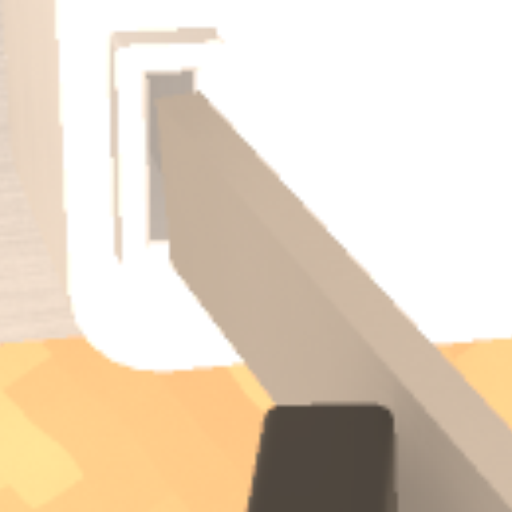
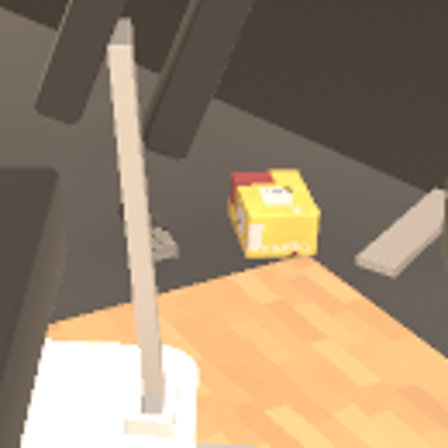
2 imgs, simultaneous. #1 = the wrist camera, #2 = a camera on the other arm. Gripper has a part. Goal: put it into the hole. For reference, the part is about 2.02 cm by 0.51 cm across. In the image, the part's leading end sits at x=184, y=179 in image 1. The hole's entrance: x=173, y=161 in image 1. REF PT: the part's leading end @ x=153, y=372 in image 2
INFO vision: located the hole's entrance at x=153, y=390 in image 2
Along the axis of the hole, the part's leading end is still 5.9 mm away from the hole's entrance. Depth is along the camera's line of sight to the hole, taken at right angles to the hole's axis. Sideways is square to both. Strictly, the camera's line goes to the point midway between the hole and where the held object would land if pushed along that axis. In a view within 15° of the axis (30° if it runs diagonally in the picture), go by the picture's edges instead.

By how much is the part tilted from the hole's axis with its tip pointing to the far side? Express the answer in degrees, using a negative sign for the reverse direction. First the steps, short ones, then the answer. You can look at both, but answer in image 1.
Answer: Tip at x=184, y=179
50 mm back along its center line: x=350, y=379
If it were straight, that would be at x=297, y=380
The difference has a component of 25.9 px to the far side
At about 9.11 px/mm, that's 25.9 / 9.11 = 2.8 mm
Its rear end leans asin(2.8 / 50) = 3° that way, so its tip points to the near side
=> -3

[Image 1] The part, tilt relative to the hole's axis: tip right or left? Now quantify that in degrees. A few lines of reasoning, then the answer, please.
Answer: Tip at x=184, y=179
50 mm back along its center line: x=350, y=379
If it were straight, that would be at x=297, y=380
The difference has a component of 46.4 px right
At about 10.64 px/mm, that's 46.4 / 10.64 = 4.4 mm
Its rear end leans asin(4.4 / 50) = 5° that way, so its tip points left
=> left, 5 deg
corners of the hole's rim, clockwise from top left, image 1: x=147, y=75, x=196, y=73, x=198, y=241, x=151, y=245
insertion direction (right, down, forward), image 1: [-0.31, -0.52, 0.80]
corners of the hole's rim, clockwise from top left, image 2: x=145, y=367, x=165, y=368, x=161, y=413, x=140, y=412
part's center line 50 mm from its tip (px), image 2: x=135, y=202
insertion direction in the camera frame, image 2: [-0.05, 0.88, 0.48]
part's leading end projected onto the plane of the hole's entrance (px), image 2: x=152, y=390
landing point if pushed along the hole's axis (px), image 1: x=173, y=159
